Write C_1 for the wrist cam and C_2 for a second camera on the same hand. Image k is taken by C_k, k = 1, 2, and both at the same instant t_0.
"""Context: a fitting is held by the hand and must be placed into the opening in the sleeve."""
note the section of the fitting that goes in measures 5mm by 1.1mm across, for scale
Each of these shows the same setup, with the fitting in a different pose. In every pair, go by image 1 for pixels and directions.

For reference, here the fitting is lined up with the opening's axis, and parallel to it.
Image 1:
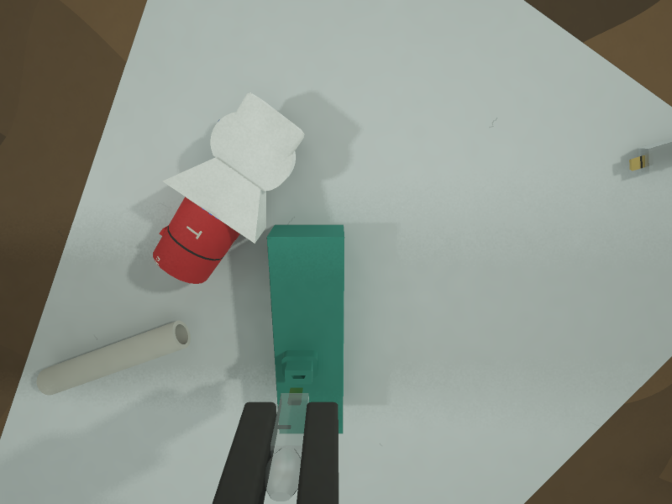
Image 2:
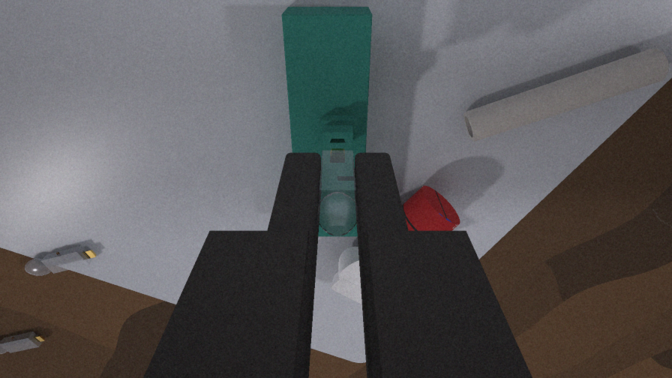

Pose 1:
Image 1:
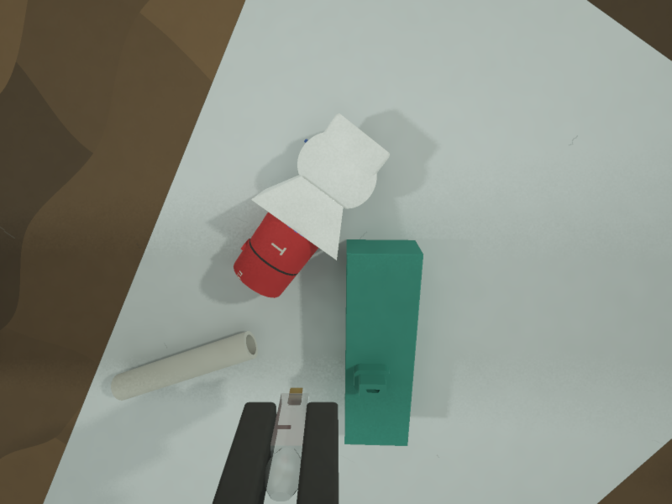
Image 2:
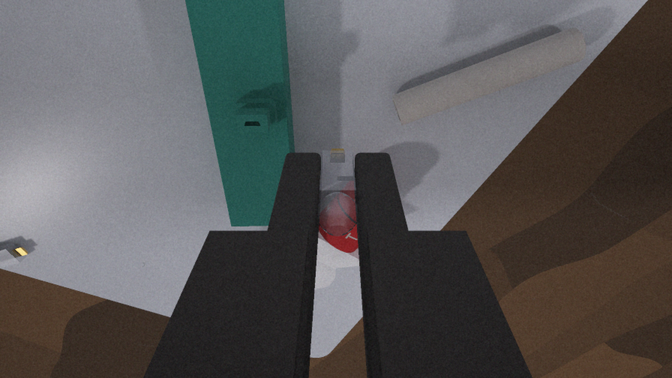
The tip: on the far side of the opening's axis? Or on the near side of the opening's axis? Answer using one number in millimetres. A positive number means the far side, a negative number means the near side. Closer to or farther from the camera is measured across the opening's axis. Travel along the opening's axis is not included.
-5.5
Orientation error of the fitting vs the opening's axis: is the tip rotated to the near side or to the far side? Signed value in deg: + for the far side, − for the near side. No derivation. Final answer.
0
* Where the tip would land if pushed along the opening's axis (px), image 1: (299, 375)

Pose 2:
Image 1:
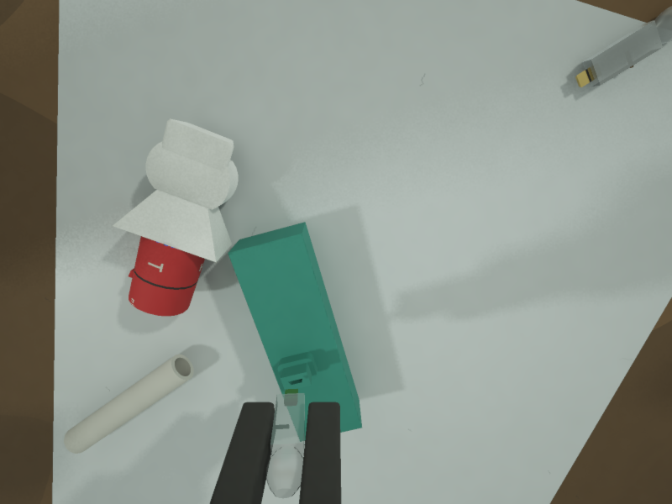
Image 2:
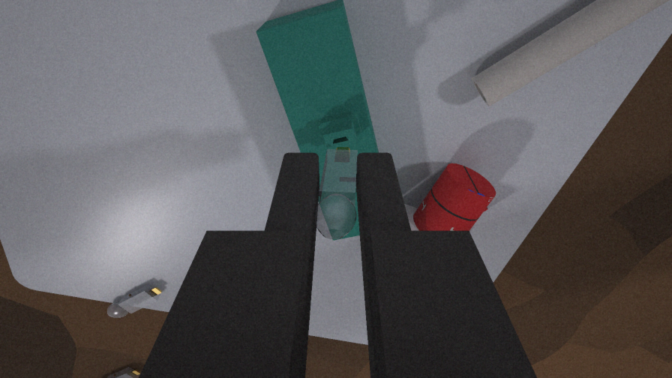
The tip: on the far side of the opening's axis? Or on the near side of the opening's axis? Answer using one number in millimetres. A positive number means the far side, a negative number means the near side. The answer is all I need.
-0.3
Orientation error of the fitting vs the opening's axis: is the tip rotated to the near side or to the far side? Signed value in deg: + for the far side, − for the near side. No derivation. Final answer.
+2
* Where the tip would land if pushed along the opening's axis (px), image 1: (293, 381)

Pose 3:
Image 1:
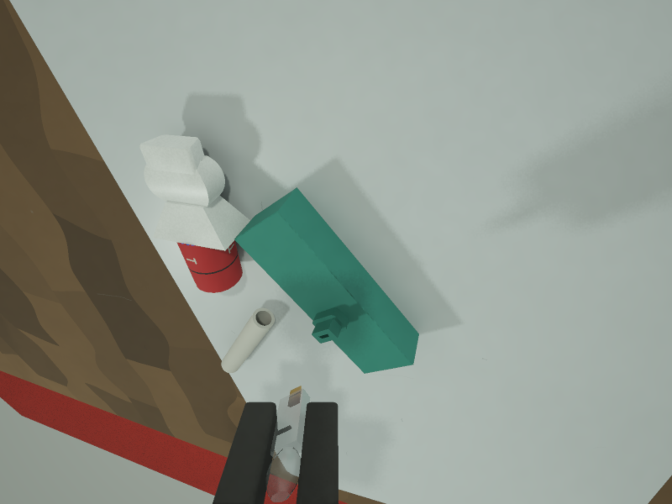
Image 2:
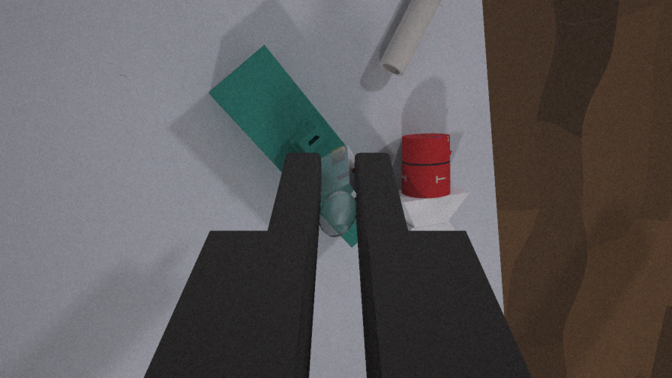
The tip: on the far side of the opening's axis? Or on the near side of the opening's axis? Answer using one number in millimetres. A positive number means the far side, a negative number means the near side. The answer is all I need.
-0.6
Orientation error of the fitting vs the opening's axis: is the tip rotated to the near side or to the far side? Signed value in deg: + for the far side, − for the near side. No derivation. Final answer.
+26
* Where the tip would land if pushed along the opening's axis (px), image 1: (320, 334)

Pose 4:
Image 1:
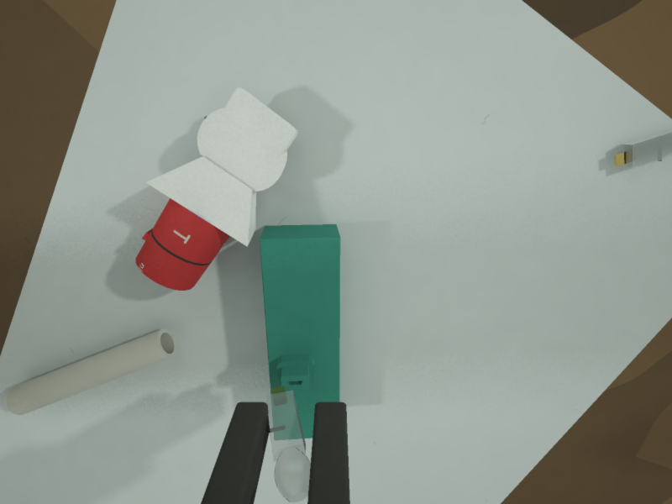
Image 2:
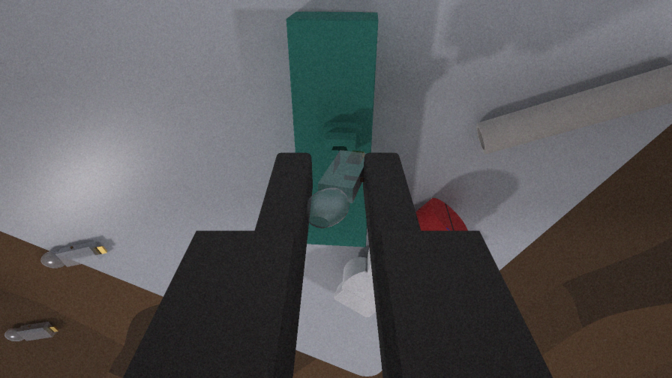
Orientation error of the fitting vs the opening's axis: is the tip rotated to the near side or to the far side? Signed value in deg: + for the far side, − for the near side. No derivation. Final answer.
-1
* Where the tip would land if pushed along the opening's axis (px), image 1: (278, 383)

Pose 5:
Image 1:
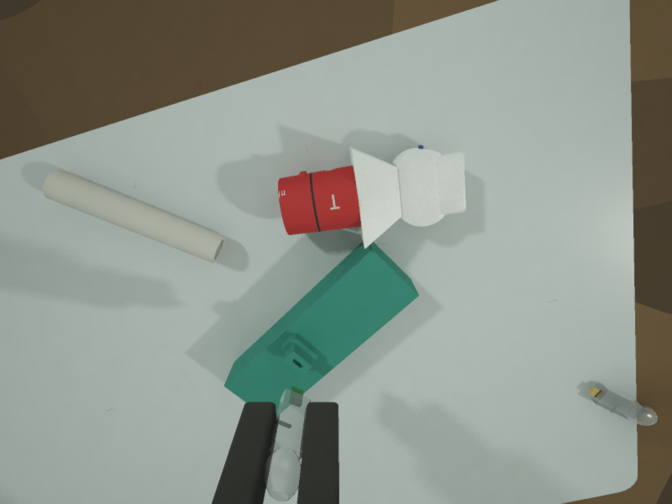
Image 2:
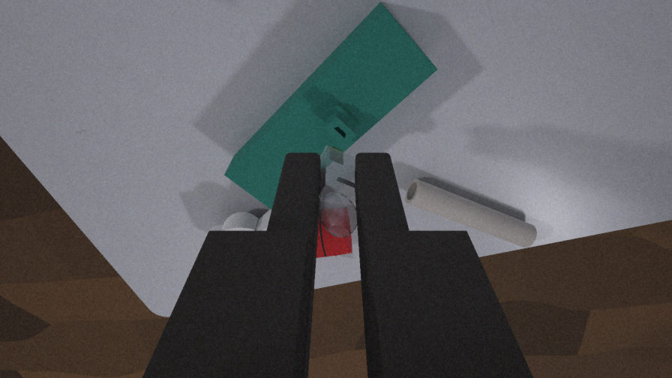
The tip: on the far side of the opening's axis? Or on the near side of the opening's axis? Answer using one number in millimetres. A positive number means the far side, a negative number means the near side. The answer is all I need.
+0.2
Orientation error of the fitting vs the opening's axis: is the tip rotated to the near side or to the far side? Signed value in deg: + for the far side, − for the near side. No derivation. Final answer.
+1
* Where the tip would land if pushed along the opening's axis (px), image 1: (300, 364)
